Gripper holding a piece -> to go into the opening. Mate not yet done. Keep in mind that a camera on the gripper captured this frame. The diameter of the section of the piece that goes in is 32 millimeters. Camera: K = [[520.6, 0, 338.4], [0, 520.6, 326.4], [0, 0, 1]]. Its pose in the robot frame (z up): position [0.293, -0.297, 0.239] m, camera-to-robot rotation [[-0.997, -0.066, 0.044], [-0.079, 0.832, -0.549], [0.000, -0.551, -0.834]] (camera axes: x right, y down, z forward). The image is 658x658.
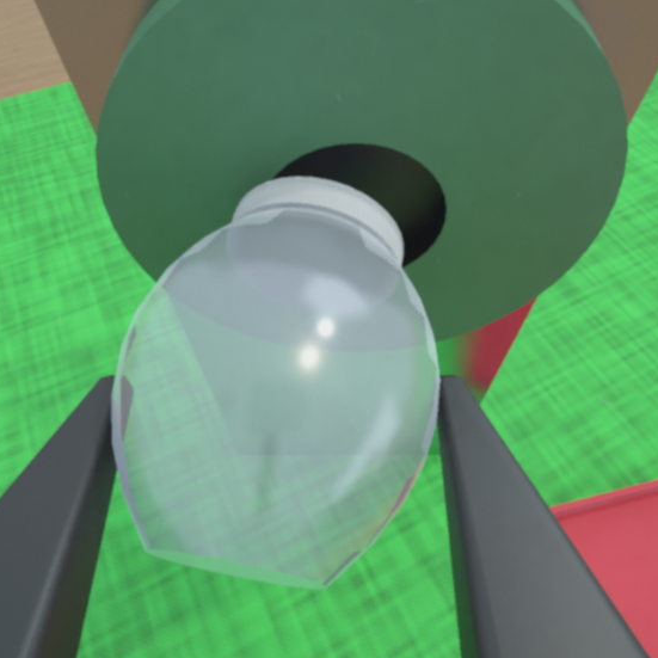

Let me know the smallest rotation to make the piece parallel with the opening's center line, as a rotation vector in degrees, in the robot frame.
[3, 0, 10]
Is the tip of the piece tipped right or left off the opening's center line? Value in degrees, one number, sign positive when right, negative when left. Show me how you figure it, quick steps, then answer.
Tip at (321, 226)
50 mm back along its center line: (257, 488)
If it were straight, that would be at (315, 488)
The difference has a component of 59.8 px left
At about 7.1 px/mm, that's 59.8 / 7.1 = 8.4 mm
Its tail end leans asin(8.4 / 50) = 10° that way, so its tip points right
So: 10
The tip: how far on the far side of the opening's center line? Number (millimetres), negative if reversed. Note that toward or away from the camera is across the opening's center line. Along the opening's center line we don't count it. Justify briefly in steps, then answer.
Tip at (321, 226), opening at (353, 221)
Gap along the axis ≈ 2.2 mm
Pushed straight in, it lands at (322, 218)
Its miss has a component of 2.6 px toward the camera
Scale that way ≈ 3.72 px/mm
Offset = 2.6 / 3.72 = 0.7 mm
So: -0.7
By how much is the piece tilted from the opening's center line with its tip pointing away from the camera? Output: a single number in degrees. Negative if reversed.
-3
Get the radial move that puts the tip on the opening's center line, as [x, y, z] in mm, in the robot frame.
[-6.0, -0.5, -0.7]
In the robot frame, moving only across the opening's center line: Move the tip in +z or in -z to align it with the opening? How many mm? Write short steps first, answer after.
Move right ≈ 6.1 mm, along [-1.00, -0.08, 0.00]
Move away from the camera ≈ 0.7 mm, along [0.00, 0.00, -1.00]
z: 6.1 × 0.0 + 0.7 × -1.0 = -0.7 mm
So: -z, 0.7 mm
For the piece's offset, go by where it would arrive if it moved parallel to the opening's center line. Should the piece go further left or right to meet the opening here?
right
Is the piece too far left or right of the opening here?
left
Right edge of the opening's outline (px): (445, 221)
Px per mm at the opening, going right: 5.1
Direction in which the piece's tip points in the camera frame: [0.17, -0.85, 0.50]
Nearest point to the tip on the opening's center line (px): (353, 229)
